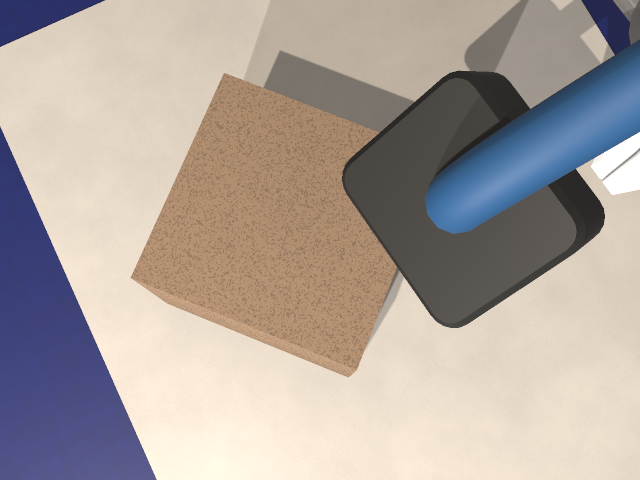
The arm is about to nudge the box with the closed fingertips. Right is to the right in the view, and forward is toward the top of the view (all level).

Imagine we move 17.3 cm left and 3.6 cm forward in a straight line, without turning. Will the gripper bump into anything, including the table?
No.
